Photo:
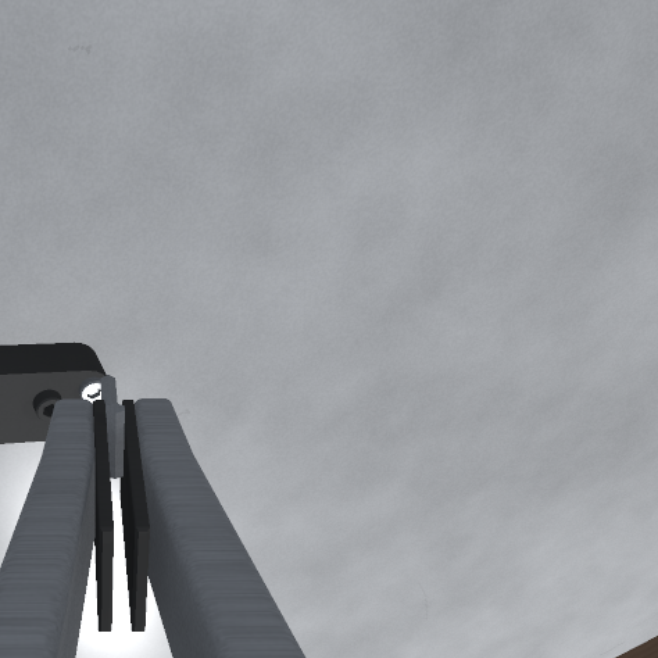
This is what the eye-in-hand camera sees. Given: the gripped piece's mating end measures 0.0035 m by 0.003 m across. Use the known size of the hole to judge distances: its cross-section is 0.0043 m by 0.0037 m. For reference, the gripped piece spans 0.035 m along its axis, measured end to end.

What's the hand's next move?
Swing the gripped piece's tail end 10.6° right and 15.0° farther from the camera, pivoting on its tip. Twist it 7.0° clockwise, as seen from its tail end. Shift the gripped piece 14.4 mm left and 22.9 mm farther from the camera. Then push it straight in.
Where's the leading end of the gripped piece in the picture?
(107, 381)
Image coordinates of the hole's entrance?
(50, 410)
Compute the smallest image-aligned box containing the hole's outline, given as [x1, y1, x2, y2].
[43, 403, 58, 417]
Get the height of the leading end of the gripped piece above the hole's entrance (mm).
25.7
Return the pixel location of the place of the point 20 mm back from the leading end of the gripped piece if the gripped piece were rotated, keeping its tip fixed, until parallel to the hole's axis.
(138, 442)
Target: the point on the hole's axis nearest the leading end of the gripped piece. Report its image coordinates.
(78, 479)
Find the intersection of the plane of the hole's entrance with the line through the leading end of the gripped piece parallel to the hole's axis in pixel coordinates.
(74, 315)
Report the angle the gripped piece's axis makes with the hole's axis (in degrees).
18.2
